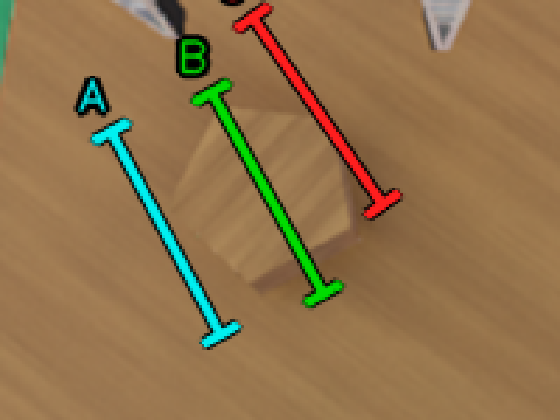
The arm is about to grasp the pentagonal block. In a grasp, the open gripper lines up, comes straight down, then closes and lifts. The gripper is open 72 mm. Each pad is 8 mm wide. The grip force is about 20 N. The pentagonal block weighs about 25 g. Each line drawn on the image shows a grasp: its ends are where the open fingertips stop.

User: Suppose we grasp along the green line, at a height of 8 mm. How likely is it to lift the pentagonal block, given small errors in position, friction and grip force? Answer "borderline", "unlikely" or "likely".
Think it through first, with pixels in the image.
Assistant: Open fingertips: (211, 92) and (323, 293)
Way in: clear.
The fingers overlap it by 14 mm from their tips.
Width at the pads: 51 mm
Once gripped, the pads press on it head-on.
Weight: about 25 g
Center of mass: (269, 195), 2 mm horizontally from the middle of where it's gripped
The pads can hold that.
Answer: likely
